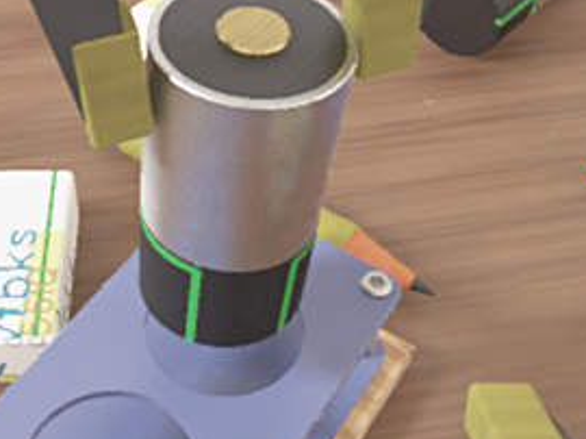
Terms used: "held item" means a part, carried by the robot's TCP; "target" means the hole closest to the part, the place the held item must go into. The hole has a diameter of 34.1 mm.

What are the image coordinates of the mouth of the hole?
(224, 326)
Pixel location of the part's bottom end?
(220, 279)
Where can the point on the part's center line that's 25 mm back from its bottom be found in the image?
(231, 194)
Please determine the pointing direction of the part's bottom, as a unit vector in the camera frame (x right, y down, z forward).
[-0.06, 0.69, 0.72]
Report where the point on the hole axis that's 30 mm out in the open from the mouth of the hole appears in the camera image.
(226, 235)
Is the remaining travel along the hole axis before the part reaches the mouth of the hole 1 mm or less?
No
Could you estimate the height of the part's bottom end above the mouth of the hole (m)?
0.0162
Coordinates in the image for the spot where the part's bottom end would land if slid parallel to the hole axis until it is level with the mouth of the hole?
(219, 326)
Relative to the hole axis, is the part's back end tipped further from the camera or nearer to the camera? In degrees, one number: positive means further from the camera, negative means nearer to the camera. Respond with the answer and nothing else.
1
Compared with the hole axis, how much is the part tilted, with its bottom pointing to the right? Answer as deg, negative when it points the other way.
-4
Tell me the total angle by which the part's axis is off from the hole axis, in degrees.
4
